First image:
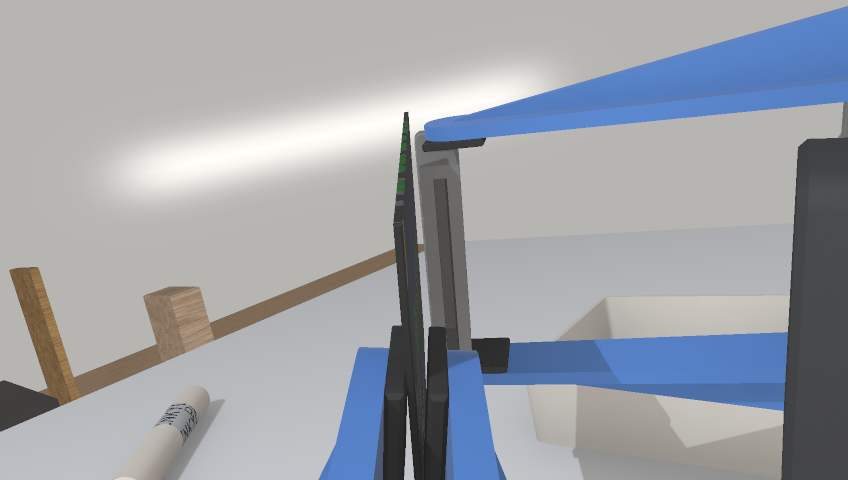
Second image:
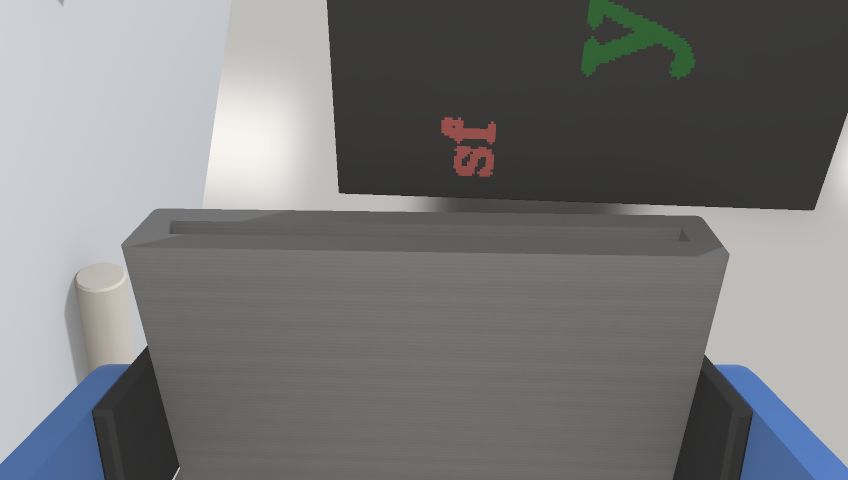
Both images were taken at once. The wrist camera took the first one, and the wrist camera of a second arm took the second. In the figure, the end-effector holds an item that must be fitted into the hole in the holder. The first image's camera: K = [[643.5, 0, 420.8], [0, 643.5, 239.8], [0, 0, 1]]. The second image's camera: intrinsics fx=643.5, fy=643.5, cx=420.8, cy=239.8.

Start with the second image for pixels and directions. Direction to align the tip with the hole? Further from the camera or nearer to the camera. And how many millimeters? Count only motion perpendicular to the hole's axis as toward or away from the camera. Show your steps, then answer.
The second image: tip at [570, 200], hole at [420, 230]
The first image: tip at [414, 227], hole at [448, 290]
Let g be the gap along the axis, d the offset away from the second image's camera, and s the offset to the right in the second image
s ≈ 16.4 mm
In the second image it looks 3.3 mm out along the axis: 0.89 g + 0.46 d - 0.06 s = 3.3
In the first image it looks -6.6 mm across the axis (right is positive): -1.0 d + 0.1 s = -6.6
Solving: g = 0.6 mm, d = 8.2 mm
Answer: 8.2 mm nearer
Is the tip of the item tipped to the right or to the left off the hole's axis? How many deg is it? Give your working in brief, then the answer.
Tip at [570, 200]
20 mm back along its center line: [595, 21]
If it were straight, that would be at [591, 20]
The difference has a component of 3.5 px to the right
At about 10.18 px/mm, that's 3.5 / 10.18 = 0.3 mm
Its tail end leans asin(0.3 / 20) = 1° that way, so its tip points to the left
Answer: 1° left
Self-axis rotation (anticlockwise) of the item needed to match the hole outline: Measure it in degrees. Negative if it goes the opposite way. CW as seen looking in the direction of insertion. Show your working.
Across its tip, its midline runs from [351, 193] to [799, 209]
Matched to the hole, that would run from [350, 195] to [797, 207]
So it's rolled about 1° clockwise
Answer: 1
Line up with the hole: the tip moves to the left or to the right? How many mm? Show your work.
Tip at [570, 200], hole at [420, 230]
Gap along the axis ≈ 0.6 mm
Pushed straight in, it lands at [570, 205]
Its miss has a component of 147.8 px to the right
Scale that way ≈ 8.99 px/mm
Offset = 147.8 / 8.99 = 16.4 mm
Answer: 16.4 mm left
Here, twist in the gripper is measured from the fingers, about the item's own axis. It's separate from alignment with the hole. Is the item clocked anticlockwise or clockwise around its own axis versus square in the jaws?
Anticlockwise
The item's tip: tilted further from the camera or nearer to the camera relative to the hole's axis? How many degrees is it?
1° further
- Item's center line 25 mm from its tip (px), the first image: [415, 264]
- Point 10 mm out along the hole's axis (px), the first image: [450, 307]
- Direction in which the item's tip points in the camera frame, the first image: [-0.01, -0.32, 0.95]
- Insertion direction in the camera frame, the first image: [0.00, -0.33, 0.94]
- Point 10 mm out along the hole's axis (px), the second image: [419, 142]
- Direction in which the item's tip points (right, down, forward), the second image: [-0.01, 0.87, 0.49]
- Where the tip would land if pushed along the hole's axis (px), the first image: [414, 226]
